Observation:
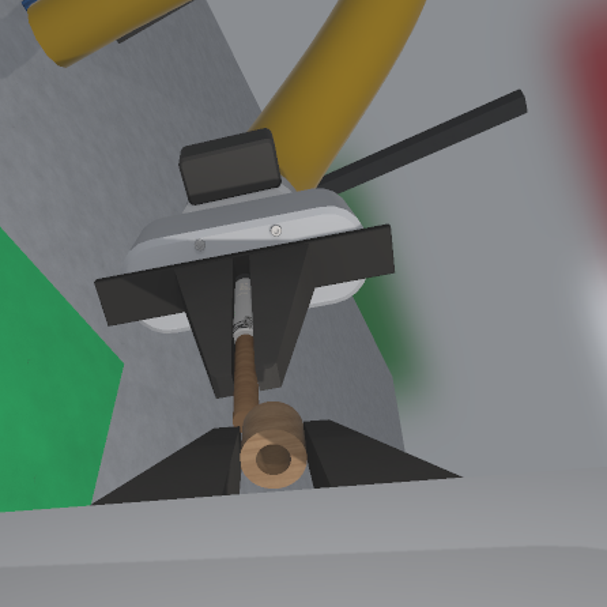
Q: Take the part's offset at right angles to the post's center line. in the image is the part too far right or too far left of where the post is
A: too far right
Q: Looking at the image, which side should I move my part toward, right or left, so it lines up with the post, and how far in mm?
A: Left, 7.0 mm
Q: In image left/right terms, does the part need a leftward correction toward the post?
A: Yes
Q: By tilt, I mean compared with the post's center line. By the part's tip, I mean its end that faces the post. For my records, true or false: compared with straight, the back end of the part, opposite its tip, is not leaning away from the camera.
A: True
